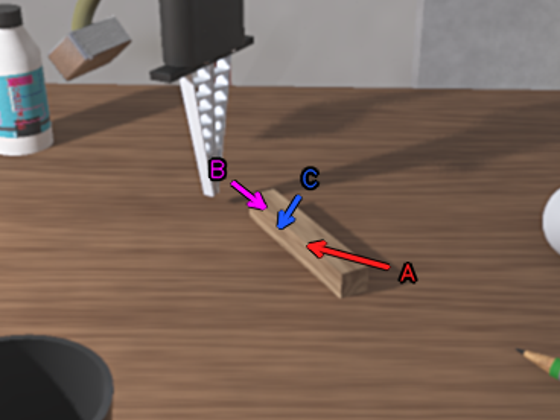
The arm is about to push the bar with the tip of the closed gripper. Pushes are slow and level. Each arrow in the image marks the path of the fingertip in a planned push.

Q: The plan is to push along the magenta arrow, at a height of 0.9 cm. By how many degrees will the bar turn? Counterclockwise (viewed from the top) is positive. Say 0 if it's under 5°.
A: 0
